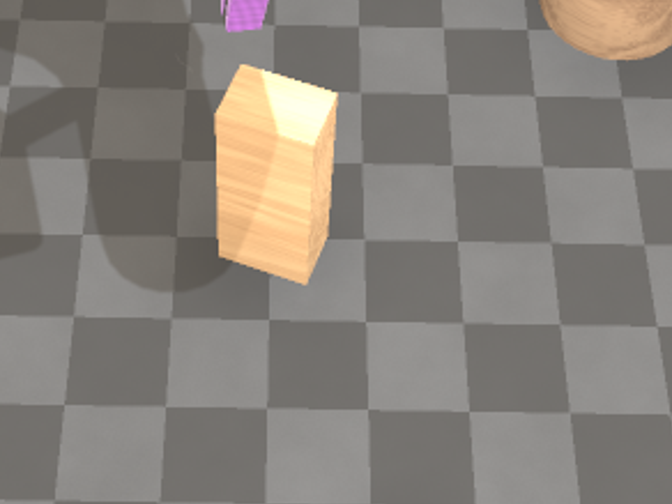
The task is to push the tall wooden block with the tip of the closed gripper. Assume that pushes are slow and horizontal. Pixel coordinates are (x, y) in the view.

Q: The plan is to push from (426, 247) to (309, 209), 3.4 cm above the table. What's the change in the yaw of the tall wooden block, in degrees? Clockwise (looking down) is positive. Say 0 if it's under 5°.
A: 0
